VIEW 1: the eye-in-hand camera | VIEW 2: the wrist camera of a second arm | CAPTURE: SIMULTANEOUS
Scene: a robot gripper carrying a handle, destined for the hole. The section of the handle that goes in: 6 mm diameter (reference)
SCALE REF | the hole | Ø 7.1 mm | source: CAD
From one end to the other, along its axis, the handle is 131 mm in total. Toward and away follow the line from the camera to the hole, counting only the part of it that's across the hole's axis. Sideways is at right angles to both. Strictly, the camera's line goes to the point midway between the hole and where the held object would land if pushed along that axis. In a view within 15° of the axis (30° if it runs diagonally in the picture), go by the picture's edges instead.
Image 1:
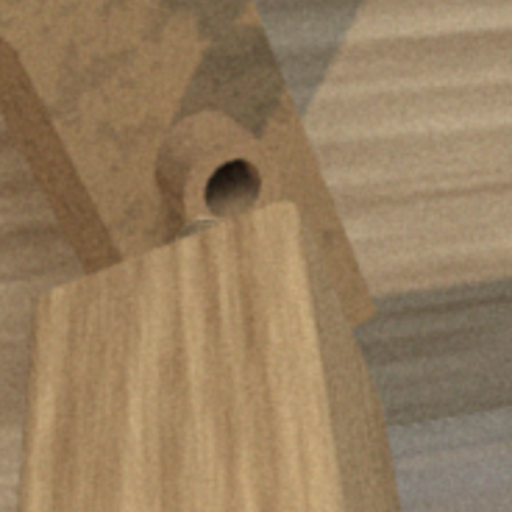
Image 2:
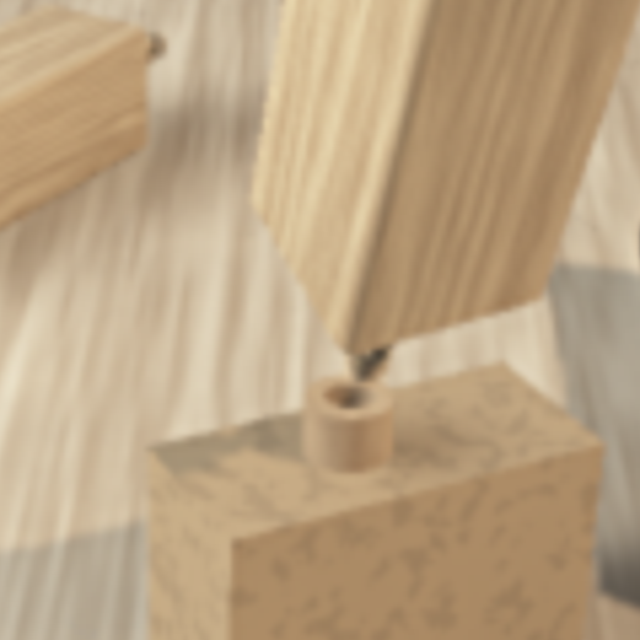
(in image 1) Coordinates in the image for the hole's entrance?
(232, 189)
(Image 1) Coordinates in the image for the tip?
(203, 239)
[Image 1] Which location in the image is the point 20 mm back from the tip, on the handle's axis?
(209, 342)
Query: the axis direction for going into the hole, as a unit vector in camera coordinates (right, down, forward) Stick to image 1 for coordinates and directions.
[-0.35, -0.56, 0.75]
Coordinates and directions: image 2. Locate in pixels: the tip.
(365, 367)
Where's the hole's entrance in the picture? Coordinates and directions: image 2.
(349, 396)
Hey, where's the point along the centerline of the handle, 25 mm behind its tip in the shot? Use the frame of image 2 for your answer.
(398, 236)
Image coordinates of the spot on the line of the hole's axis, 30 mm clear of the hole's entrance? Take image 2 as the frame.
(358, 189)
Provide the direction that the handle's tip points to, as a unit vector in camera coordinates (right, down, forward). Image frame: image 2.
[-0.09, 0.57, 0.82]
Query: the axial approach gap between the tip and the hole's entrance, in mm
8.5
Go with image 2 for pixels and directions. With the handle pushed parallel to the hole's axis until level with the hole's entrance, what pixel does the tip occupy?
(362, 423)
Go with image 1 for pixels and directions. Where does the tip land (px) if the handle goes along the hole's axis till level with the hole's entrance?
(172, 209)
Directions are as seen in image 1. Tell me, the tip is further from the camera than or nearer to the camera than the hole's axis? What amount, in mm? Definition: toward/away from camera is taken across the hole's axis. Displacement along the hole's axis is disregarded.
4.3 mm nearer
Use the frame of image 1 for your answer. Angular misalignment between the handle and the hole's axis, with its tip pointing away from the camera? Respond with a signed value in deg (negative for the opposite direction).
12
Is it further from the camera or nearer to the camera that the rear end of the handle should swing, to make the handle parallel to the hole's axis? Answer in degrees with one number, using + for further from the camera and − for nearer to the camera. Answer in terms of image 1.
12
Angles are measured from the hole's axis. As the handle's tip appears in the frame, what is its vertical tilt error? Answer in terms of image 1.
Tip tilted up
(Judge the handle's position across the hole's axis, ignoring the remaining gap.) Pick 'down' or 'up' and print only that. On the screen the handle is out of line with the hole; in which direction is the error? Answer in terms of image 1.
down
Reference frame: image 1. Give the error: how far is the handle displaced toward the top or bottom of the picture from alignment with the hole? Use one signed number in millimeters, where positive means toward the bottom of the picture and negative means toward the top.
+6.1 mm
